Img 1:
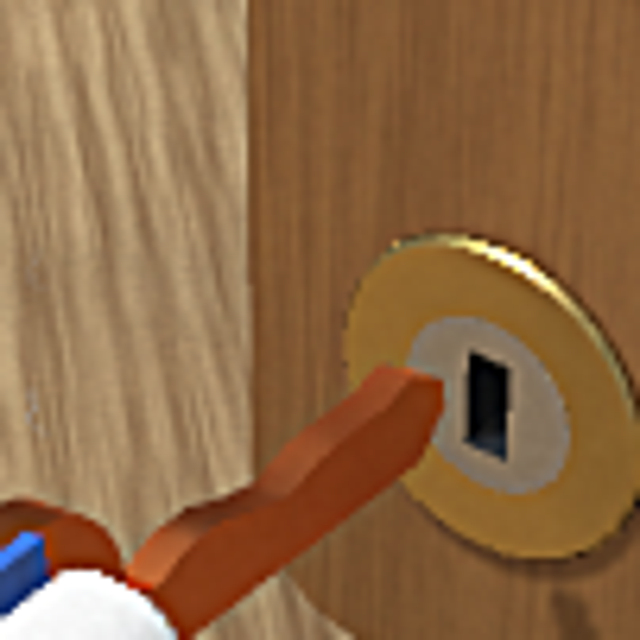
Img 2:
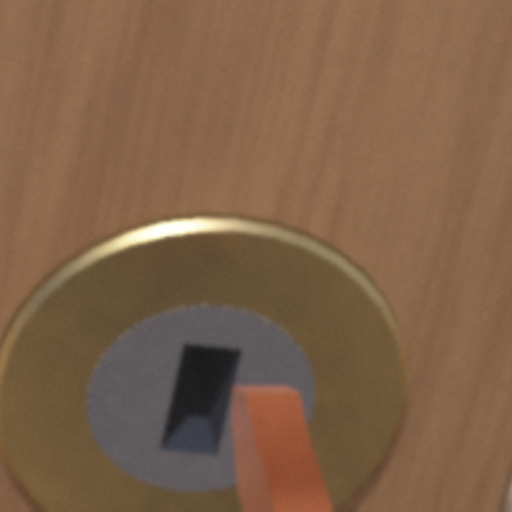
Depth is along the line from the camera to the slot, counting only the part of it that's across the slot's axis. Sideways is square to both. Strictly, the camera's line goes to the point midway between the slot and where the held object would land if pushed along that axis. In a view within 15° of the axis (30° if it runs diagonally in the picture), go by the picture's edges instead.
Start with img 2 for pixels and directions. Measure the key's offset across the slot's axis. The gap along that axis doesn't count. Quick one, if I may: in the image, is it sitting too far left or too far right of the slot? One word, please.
right
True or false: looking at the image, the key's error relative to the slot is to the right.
True
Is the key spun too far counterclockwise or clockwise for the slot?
Counterclockwise
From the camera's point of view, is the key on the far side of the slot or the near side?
The near side
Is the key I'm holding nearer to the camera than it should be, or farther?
It's nearer than it should be.
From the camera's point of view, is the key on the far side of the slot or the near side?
The near side
